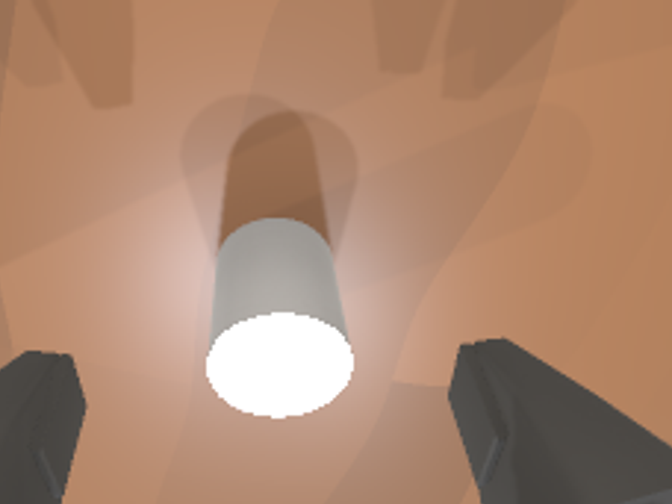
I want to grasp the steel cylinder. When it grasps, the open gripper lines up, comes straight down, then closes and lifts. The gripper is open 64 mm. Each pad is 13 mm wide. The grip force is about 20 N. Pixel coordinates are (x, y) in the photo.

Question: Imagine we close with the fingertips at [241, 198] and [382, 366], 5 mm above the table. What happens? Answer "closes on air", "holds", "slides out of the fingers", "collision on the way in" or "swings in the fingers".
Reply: holds
